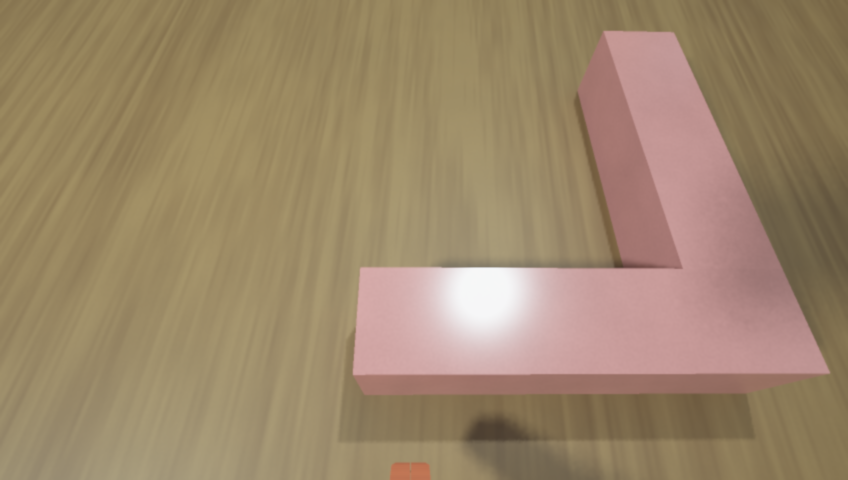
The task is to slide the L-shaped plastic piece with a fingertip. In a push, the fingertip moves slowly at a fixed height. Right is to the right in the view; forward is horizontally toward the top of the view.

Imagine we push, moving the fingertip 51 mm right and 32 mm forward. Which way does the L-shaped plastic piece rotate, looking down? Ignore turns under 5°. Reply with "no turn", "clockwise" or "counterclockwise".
no turn
